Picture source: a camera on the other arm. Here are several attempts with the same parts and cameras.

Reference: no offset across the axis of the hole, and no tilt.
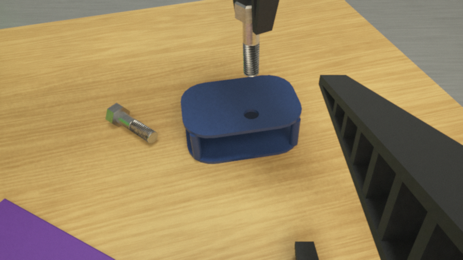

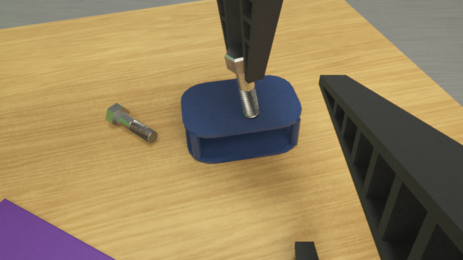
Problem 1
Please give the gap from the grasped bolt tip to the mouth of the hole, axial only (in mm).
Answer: 11 mm
